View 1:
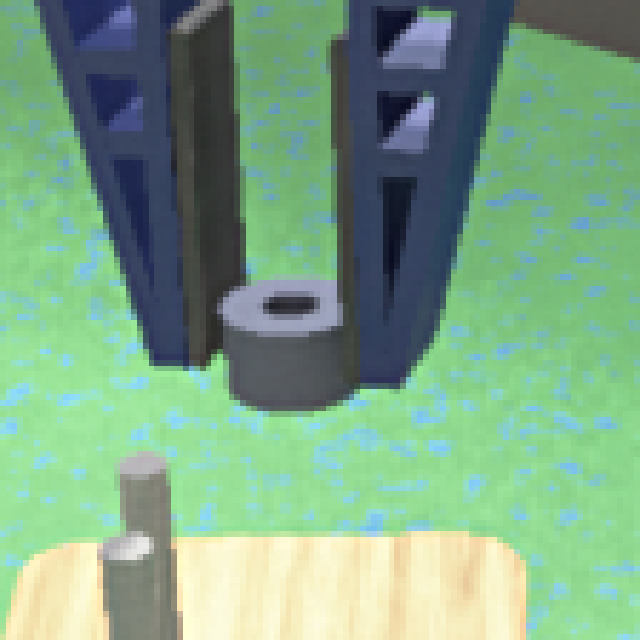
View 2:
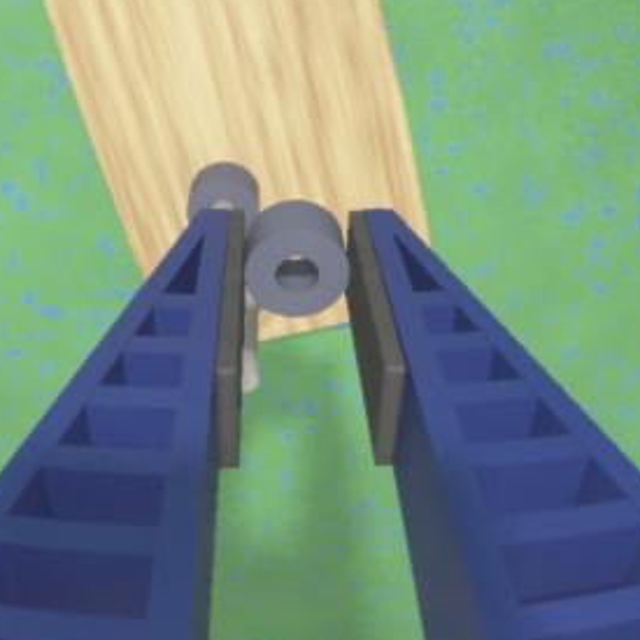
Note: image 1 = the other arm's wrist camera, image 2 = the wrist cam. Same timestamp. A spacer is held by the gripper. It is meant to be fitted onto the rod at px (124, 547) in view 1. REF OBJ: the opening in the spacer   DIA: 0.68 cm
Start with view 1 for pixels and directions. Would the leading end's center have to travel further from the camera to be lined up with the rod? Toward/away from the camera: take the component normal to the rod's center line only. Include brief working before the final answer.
View 1: leading end at (295, 384), rod at (124, 547)
View 2: leading end at (294, 242), rod at (242, 380)
Let g be the gap along the axis, d the offset away from view 1's camera, and s the offset to the right in view 1
s ≈ 20.7 mm
In view 1 it looks 17.2 mm out along the axis: 0.87 g + 0.5 d - 0.02 s = 17.2
In view 2 it looks -23.1 mm out along the axis: 0.64 g - 0.7 d - 0.31 s = -23.1
Solving: g = 4.3 mm, d = 27.8 mm
Answer: no
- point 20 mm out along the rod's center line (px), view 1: (108, 386)
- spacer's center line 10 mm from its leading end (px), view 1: (290, 308)
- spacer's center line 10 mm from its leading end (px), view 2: (297, 273)
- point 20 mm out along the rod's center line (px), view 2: (240, 452)
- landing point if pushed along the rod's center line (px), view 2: (293, 229)
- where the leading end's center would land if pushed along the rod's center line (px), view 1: (297, 417)
